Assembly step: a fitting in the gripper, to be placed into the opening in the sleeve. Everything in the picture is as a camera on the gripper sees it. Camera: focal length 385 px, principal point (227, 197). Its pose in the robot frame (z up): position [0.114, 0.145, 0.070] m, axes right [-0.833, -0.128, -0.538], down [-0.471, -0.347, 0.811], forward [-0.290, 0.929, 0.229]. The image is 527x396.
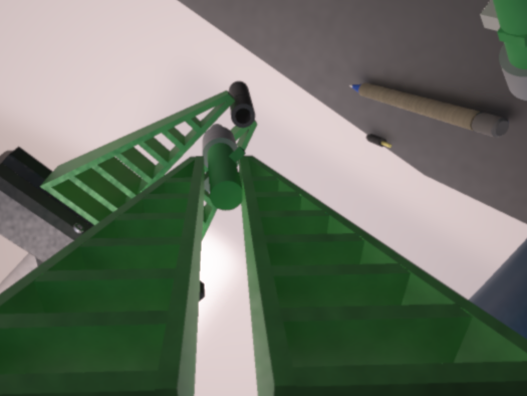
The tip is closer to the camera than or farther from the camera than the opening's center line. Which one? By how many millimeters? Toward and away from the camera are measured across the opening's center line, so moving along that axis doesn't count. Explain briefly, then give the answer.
Tip at (216, 130), opening at (243, 116)
Gap along the axis ≈ 9.8 mm
Pushed straight in, it lands at (217, 122)
Its miss has a component of 4.3 px farther from the camera
Scale that way ≈ 2.31 px/mm
Offset = 4.3 / 2.31 = 1.9 mm
Answer: Farther, 1.9 mm

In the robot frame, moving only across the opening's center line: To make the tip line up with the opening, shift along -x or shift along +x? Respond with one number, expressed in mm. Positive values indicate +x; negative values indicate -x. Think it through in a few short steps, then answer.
Move right ≈ 11.2 mm, along [-0.78, -0.12, -0.61]
Move farther from the camera ≈ -1.9 mm, along [-0.62, 0.15, 0.77]
x: 11.2 × -0.78 + -1.9 × -0.62 = -7.6 mm
Answer: -7.6

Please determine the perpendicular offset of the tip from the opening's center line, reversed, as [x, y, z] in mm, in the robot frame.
[-7.6, -1.6, -8.2]

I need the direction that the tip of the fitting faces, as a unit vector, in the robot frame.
[0.03, 0.99, -0.15]

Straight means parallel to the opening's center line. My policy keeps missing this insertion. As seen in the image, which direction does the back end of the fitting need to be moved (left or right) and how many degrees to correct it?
Left, 3 degrees

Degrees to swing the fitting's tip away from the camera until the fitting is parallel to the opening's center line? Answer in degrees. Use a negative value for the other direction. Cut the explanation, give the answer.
-1
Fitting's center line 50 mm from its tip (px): (225, 187)
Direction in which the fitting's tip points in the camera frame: [-0.07, -0.48, 0.88]
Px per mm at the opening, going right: 2.4
